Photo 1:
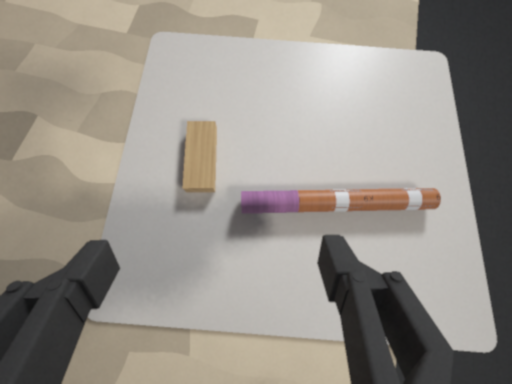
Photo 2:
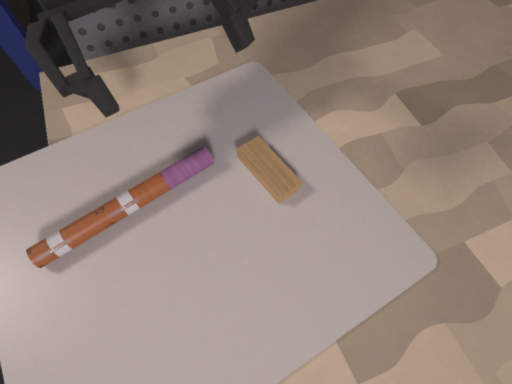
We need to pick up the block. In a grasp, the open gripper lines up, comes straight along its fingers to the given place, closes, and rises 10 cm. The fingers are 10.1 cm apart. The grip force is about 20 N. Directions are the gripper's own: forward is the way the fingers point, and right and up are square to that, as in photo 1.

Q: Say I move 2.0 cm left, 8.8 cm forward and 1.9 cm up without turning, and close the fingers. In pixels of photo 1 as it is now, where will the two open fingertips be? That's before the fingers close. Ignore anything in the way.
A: [131, 146] and [267, 144]

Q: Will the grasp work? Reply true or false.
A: true

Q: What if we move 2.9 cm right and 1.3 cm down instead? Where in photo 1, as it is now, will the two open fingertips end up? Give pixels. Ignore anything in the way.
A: [179, 270] and [370, 265]

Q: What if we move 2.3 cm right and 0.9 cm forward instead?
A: [166, 240] and [357, 235]

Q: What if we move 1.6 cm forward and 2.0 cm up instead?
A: [116, 201] and [317, 198]

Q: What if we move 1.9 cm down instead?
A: [126, 279] and [314, 274]
